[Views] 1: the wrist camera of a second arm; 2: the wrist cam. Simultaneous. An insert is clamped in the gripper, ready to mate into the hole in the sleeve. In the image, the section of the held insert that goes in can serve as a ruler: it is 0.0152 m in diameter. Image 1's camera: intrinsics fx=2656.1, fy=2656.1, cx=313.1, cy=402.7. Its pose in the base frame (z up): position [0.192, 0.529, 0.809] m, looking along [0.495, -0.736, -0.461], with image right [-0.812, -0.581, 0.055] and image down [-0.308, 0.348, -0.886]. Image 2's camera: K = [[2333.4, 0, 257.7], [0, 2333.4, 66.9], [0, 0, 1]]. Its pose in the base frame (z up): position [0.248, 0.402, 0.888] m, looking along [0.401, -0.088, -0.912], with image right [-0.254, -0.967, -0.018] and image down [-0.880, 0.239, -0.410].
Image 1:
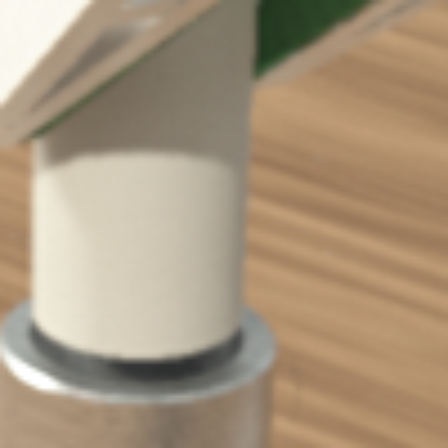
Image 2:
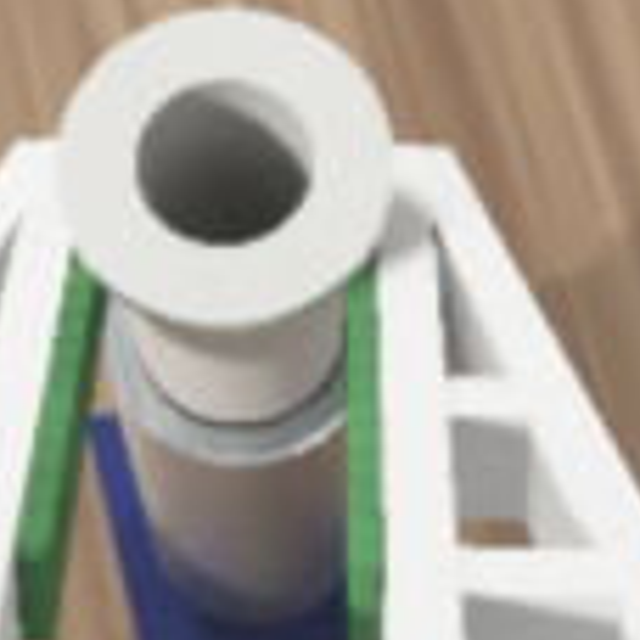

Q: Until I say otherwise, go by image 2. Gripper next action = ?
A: It's lined up and straight, so slide it straight in.
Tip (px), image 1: [138, 310]
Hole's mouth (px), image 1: [137, 334]
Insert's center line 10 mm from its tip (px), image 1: [141, 183]
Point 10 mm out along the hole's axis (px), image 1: [140, 208]
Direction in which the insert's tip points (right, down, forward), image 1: [-0.05, 0.88, 0.46]
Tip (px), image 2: [239, 320]
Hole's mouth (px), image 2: [240, 327]
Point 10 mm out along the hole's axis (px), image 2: [237, 283]
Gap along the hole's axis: 2.0 mm
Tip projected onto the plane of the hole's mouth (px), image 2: [239, 328]
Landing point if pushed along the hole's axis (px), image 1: [137, 335]
